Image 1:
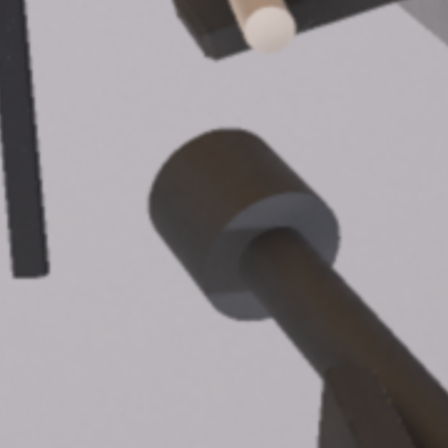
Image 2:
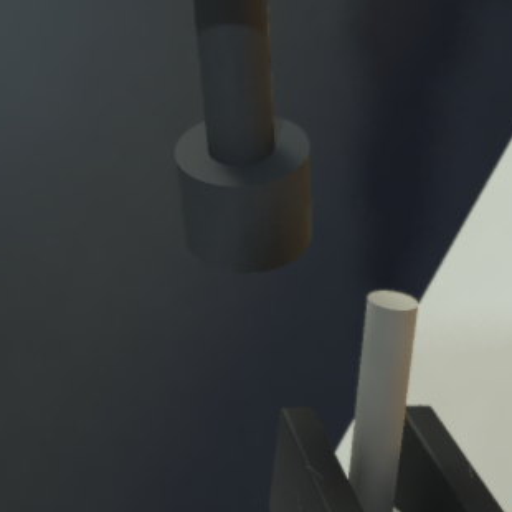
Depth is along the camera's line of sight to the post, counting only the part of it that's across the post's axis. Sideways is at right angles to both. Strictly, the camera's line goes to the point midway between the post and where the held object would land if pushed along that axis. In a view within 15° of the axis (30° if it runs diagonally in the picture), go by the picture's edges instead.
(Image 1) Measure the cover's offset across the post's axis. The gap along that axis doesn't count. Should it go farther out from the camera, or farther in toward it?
Farther in toward the camera, 15.2 mm.
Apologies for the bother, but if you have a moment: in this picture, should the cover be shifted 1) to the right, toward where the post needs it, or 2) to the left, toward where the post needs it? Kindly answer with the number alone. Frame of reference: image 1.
1
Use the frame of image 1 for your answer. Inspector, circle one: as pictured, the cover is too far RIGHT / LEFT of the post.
Left
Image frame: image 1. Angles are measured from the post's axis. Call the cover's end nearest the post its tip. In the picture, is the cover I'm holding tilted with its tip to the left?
Yes
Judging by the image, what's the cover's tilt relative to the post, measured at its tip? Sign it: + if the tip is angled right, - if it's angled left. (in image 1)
-17°
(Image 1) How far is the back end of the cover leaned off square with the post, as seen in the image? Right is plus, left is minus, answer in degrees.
17°
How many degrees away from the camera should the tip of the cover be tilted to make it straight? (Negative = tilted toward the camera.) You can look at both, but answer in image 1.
13°
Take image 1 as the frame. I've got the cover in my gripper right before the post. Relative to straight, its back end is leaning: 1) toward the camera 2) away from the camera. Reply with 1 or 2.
2
